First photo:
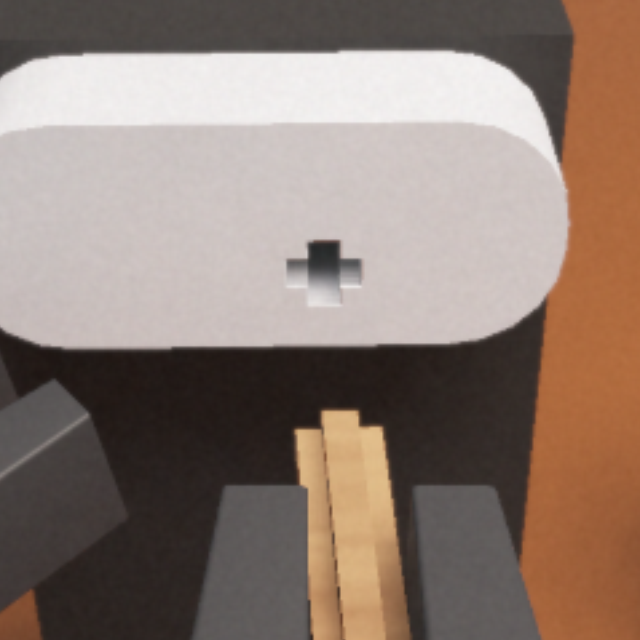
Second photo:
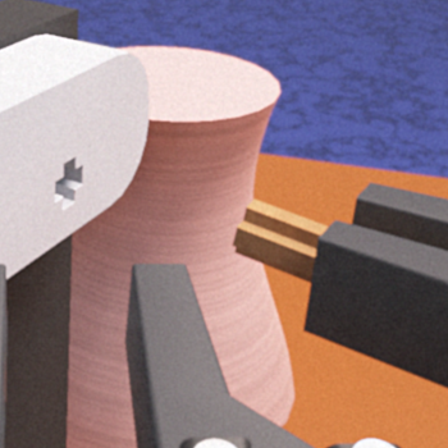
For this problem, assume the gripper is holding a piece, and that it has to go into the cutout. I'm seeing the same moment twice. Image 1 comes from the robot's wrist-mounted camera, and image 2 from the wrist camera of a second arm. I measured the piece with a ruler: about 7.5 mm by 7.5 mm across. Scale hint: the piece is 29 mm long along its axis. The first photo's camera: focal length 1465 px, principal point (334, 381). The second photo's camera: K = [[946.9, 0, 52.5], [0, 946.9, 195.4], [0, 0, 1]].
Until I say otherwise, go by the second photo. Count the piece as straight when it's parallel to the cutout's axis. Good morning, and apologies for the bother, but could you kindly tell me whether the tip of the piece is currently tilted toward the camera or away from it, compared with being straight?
Toward

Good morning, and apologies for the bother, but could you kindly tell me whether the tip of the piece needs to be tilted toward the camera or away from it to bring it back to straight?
Away

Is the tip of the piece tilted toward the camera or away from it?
toward

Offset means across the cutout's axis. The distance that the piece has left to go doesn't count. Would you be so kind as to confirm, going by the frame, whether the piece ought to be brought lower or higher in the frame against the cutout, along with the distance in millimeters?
Lower, 1 mm

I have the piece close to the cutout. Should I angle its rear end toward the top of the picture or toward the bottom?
Top

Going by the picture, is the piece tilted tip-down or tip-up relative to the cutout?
tip-up
